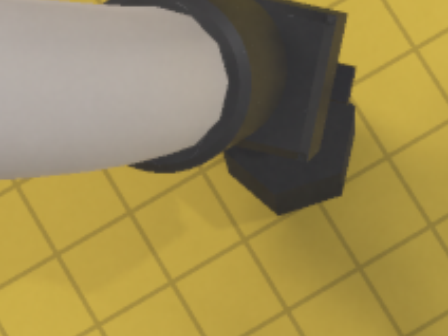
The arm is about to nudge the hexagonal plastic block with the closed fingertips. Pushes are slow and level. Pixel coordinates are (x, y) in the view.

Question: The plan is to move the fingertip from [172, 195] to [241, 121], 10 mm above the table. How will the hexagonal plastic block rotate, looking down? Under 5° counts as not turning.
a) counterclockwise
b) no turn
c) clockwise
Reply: c
